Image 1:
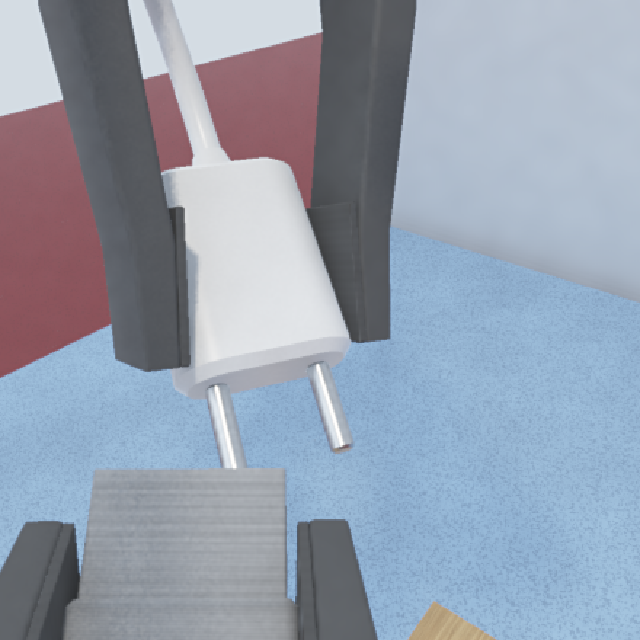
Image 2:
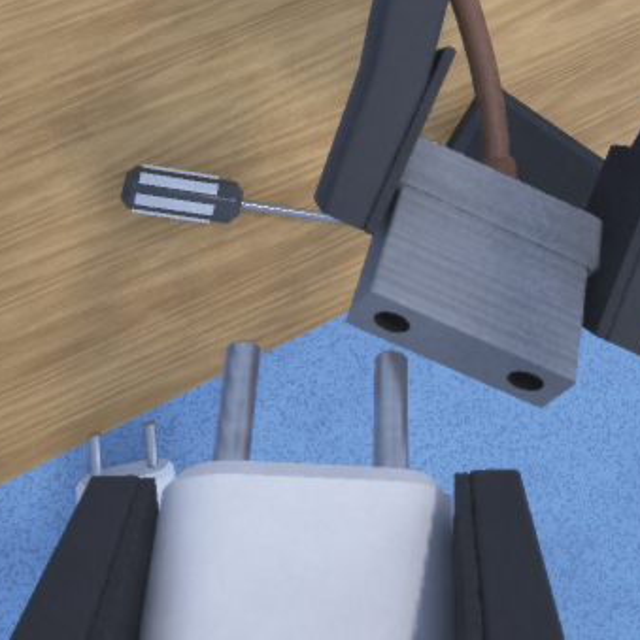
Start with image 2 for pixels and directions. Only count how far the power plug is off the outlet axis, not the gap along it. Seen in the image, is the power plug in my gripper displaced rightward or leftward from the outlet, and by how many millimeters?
Leftward, 17.4 mm
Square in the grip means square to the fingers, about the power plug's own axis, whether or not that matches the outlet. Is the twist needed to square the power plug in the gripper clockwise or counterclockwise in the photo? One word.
counterclockwise
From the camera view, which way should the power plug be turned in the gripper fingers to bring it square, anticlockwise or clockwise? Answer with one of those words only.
anticlockwise
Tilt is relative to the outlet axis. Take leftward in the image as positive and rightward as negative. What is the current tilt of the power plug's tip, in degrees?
15°
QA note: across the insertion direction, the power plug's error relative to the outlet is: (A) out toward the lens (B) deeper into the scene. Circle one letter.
B
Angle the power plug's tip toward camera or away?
away
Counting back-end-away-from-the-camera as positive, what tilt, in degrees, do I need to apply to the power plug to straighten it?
-4 degrees
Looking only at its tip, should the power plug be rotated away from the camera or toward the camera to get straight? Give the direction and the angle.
Away from the camera, 4°
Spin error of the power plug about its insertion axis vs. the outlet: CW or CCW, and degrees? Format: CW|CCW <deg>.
CCW 10
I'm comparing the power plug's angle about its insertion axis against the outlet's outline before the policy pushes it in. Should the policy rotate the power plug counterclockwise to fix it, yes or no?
No.
